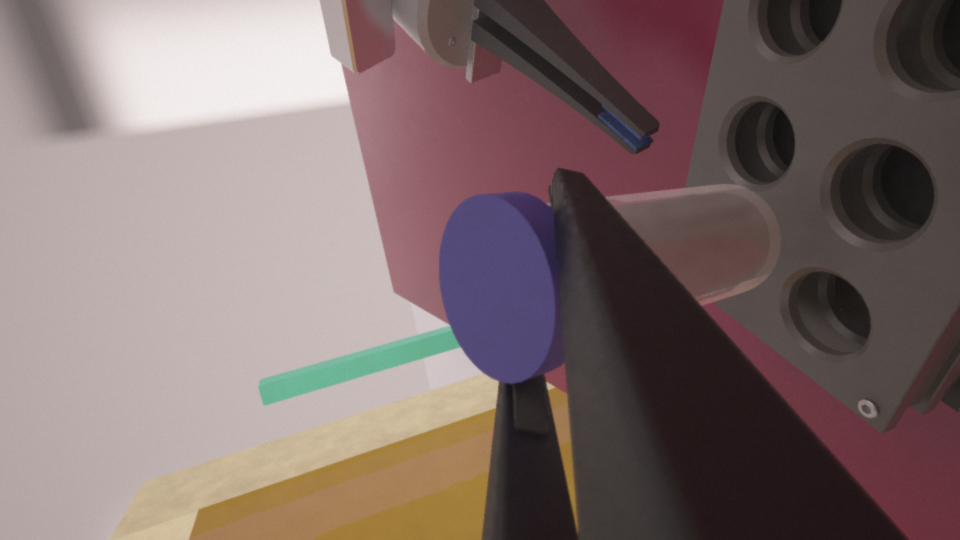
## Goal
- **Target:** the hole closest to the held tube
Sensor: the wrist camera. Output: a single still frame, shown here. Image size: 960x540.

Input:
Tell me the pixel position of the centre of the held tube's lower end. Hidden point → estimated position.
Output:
(726, 238)
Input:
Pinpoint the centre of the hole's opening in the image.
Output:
(872, 195)
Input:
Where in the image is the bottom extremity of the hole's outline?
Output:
(888, 244)
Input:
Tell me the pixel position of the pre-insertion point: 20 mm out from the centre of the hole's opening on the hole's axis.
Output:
(815, 211)
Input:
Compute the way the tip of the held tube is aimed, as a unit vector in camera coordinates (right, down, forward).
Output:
[0.81, -0.15, 0.56]
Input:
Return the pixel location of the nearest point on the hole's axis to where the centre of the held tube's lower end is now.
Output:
(727, 235)
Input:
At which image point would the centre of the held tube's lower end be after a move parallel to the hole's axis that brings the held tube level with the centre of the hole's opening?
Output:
(870, 198)
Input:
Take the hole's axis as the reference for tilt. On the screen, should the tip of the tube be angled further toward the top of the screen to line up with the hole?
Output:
Yes
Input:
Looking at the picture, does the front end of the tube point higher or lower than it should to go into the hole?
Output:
lower
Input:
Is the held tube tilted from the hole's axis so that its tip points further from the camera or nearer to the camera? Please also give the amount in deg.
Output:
Further, 17°
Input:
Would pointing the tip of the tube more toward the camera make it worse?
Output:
No
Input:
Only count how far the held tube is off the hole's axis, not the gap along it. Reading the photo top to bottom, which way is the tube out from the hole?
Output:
Toward the bottom
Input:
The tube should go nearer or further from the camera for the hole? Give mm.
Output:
Nearer, 0.8 mm.
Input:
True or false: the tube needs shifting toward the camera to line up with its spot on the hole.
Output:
True
